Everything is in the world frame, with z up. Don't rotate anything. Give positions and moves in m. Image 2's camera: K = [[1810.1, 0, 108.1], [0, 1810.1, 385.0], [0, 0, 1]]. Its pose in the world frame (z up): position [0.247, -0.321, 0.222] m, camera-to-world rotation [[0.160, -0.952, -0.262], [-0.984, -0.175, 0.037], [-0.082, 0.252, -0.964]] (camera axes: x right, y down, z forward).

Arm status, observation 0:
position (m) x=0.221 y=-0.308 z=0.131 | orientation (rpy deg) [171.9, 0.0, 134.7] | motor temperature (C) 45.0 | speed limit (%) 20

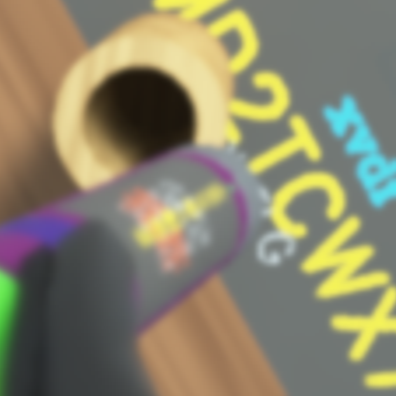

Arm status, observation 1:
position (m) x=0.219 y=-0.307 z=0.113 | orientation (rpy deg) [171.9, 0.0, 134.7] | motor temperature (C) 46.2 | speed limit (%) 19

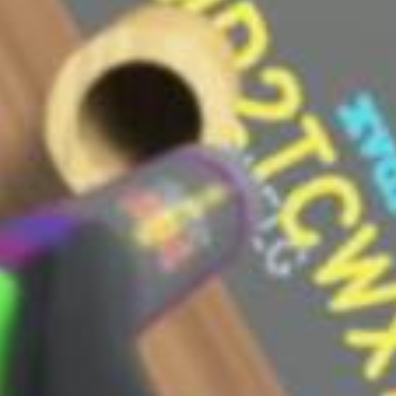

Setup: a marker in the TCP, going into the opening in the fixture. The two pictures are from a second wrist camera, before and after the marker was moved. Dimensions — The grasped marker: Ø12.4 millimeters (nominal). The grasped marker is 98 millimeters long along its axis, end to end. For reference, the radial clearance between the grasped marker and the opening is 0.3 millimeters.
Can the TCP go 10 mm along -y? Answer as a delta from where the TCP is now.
x=0.000 y=-0.010 z=0.000
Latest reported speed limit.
19%
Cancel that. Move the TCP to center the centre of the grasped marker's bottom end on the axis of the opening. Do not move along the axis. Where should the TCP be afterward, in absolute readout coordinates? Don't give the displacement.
x=0.226 y=-0.299 z=0.113
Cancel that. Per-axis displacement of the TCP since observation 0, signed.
x=-0.002 y=0.001 z=-0.018
